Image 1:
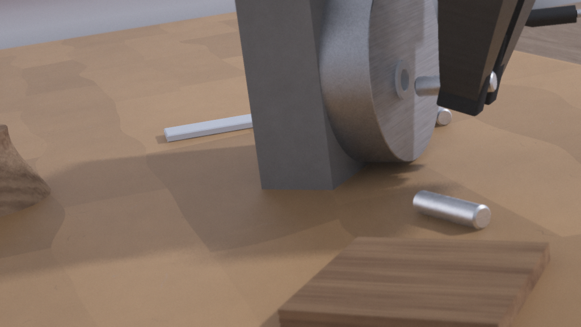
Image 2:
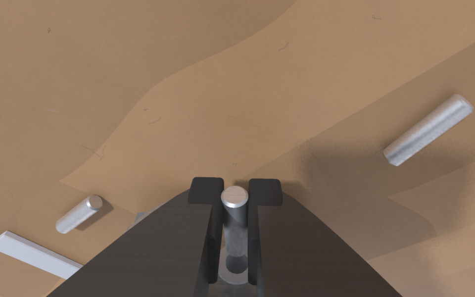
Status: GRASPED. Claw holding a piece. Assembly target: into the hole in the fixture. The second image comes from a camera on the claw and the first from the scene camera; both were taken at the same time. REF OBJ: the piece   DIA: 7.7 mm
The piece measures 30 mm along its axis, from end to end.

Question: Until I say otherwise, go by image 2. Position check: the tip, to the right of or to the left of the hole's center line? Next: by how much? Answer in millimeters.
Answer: 0.1 mm left

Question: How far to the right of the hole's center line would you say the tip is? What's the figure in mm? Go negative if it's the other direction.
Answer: -0.1

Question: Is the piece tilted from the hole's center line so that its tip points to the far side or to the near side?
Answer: Far side

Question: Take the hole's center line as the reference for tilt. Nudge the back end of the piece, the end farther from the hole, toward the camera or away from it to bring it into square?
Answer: Away from it

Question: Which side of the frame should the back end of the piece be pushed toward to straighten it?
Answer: Right

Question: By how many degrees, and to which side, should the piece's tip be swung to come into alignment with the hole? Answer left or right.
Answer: 2 degrees, left

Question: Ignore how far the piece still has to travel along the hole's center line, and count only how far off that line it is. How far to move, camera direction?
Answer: 2.9 mm toward the camera.

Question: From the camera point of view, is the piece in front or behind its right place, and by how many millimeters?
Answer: Behind, 2.9 mm

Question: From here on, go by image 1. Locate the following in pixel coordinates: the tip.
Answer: (417, 86)

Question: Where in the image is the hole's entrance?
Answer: (404, 79)

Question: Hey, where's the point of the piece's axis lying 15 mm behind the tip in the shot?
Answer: (455, 84)

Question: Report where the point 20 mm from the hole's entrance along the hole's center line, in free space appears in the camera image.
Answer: (455, 77)

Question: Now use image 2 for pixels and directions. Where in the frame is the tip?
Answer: (236, 247)

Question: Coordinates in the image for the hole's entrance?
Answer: (236, 261)

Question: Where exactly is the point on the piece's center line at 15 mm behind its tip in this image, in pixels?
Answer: (235, 223)

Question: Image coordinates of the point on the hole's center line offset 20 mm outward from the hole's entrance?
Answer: (237, 229)

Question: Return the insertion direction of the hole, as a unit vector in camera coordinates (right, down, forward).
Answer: [-0.01, 0.73, 0.68]

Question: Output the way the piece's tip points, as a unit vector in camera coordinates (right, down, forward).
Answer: [0.02, 0.71, 0.70]

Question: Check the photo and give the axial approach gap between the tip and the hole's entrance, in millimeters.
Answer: 4.6

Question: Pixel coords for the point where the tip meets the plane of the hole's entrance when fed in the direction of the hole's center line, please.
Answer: (236, 254)

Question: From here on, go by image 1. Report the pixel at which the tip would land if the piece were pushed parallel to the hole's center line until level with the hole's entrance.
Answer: (405, 87)
